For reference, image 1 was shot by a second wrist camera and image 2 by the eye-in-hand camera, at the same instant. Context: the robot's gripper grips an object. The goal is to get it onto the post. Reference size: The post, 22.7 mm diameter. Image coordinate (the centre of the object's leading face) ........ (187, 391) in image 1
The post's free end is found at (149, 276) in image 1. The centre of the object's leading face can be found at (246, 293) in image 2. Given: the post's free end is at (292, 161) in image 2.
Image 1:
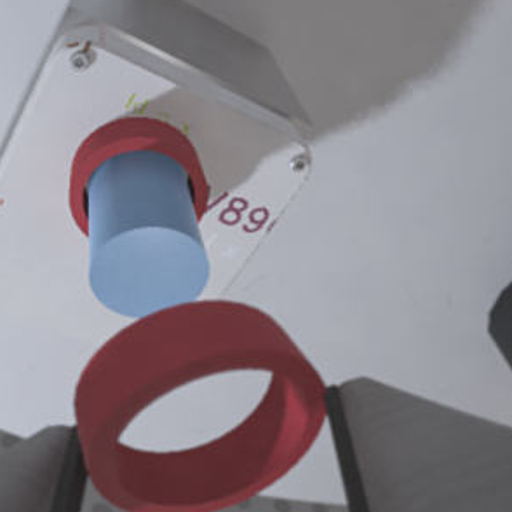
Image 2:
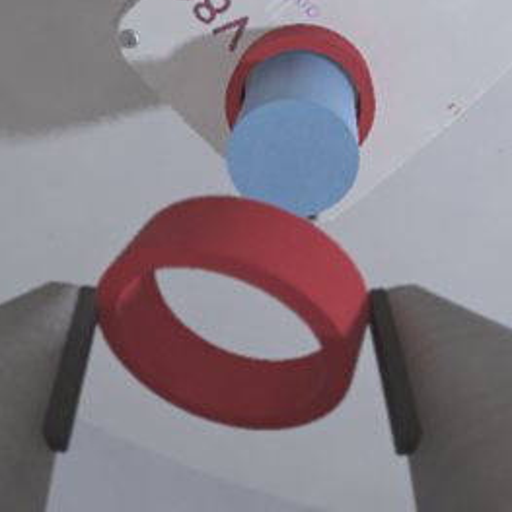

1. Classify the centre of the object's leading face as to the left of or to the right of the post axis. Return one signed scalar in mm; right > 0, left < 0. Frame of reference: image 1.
2.8
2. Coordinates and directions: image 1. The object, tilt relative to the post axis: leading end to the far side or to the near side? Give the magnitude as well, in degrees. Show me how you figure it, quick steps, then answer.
Leading end at (187, 391)
10 mm back along its center line: (212, 441)
If it were straight, that would be at (199, 450)
The difference has a component of 4.9 px to the near side
At about 3.87 px/mm, that's 4.9 / 3.87 = 1.3 mm
Its rear end leans asin(1.3 / 10) = 7° that way, so its leading end points to the far side
=> 7° to the far side
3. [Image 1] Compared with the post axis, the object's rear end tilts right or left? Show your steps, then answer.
Leading end at (187, 391)
10 mm back along its center line: (212, 441)
If it were straight, that would be at (199, 450)
The difference has a component of 14.2 px right
At about 8.03 px/mm, that's 14.2 / 8.03 = 1.8 mm
Its rear end leans asin(1.8 / 10) = 10° that way, so its leading end points left
=> right
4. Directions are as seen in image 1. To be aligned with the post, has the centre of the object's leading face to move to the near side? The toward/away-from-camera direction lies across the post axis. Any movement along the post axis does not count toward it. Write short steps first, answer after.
Image 1: leading end at (187, 391), post at (149, 276)
Image 2: leading end at (246, 293), post at (292, 161)
Let g be the gap along the axis, d the offset away from image 1's camera, and s the offset to the right in image 1
s ≈ 2.8 mm
In image 1 it looks 16.9 mm out along the axis: 0.66 g + 0.75 d - 0.01 s = 16.9
In image 2 it looks 18.2 mm out along the axis: 0.43 g - 0.9 d - 0.08 s = 18.2
Solving: g = 31.7 mm, d = -5.3 mm
=> no
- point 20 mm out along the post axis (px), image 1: (162, 356)
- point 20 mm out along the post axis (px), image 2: (283, 220)
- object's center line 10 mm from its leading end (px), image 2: (218, 346)
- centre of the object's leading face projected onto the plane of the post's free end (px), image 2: (270, 183)
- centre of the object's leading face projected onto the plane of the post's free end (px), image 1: (161, 252)
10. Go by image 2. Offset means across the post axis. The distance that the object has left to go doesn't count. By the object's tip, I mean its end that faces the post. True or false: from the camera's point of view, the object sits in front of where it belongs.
False
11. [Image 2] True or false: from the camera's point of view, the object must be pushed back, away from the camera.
False
